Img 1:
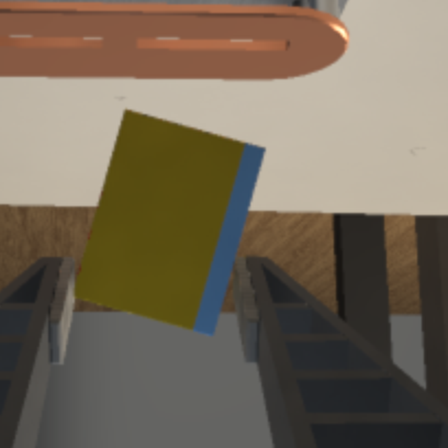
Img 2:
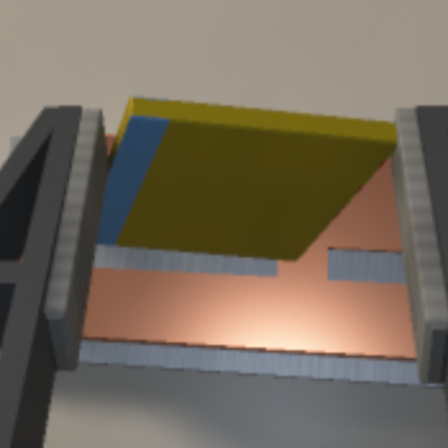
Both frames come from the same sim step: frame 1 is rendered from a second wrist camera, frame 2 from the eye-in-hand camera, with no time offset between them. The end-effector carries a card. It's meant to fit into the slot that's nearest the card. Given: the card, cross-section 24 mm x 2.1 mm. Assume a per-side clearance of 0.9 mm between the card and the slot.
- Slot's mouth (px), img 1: (213, 44)
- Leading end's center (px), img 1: (195, 129)
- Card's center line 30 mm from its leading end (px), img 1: (145, 304)
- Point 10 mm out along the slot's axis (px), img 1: (214, 100)
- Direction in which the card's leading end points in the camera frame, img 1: [0.27, -0.96, 0.02]
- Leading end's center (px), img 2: (190, 244)
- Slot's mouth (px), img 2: (173, 255)
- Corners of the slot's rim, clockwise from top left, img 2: (73, 234), (278, 245), (277, 277), (70, 266)
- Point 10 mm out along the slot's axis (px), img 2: (165, 243)
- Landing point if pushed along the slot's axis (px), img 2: (199, 262)
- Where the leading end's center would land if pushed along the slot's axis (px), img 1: (194, 42)

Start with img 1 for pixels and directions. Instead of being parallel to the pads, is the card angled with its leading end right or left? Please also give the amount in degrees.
Right, 16°

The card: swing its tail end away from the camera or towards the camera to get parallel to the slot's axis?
Towards

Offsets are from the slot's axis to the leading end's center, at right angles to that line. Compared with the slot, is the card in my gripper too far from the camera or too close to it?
It's too close to the camera.

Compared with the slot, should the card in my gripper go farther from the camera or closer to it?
It should go farther from the camera.

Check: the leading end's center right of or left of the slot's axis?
Left

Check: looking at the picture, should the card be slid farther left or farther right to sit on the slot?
Farther right

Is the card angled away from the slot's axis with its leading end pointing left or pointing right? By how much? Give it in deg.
Right, 17°

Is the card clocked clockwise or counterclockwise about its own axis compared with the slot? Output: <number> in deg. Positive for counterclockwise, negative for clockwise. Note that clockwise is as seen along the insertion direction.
2
